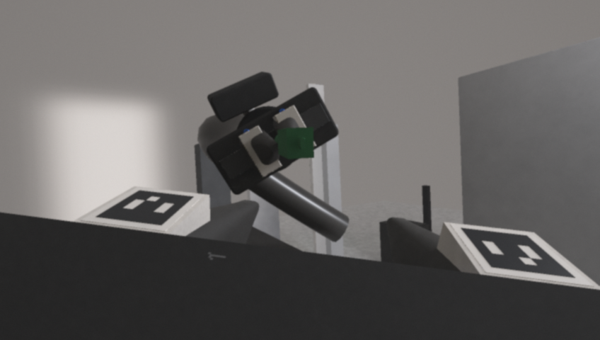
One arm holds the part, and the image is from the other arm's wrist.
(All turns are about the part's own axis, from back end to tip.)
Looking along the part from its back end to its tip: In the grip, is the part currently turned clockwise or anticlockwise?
anticlockwise
